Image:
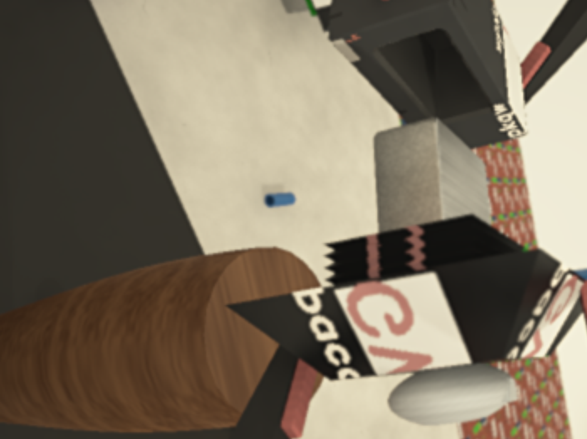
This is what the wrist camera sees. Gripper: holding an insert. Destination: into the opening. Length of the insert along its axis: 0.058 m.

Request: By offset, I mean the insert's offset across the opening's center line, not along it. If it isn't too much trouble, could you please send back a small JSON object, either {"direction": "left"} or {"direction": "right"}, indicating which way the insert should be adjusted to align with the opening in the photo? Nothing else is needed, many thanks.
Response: {"direction": "right"}

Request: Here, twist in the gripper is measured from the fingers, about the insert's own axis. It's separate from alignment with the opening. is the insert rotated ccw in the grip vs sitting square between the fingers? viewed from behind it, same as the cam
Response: yes

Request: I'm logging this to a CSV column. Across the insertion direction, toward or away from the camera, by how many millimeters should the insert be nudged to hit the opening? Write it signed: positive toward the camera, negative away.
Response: 5

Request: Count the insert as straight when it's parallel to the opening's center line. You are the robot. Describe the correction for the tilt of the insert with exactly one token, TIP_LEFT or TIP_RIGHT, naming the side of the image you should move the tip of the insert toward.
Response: TIP_RIGHT

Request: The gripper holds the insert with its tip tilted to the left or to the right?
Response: The tip is tilted to the left.

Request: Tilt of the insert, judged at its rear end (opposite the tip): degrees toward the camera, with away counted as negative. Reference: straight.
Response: -8°
